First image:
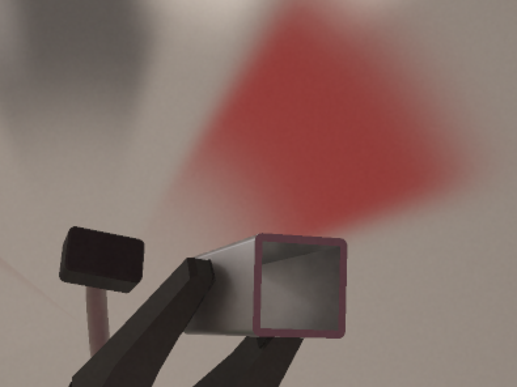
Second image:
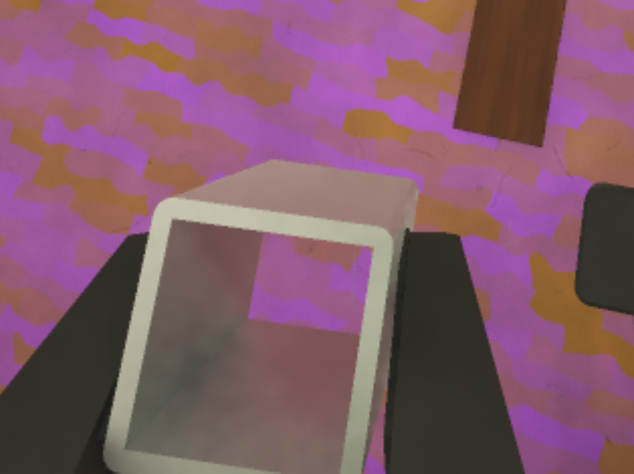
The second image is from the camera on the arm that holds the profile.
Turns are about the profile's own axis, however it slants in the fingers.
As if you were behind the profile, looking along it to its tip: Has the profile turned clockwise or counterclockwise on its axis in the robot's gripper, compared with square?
Clockwise
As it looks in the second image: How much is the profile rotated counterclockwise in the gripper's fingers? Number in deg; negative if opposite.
-8
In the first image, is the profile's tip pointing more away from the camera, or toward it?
Toward
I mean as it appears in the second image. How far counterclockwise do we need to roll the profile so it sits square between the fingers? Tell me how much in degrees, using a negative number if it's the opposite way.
+8
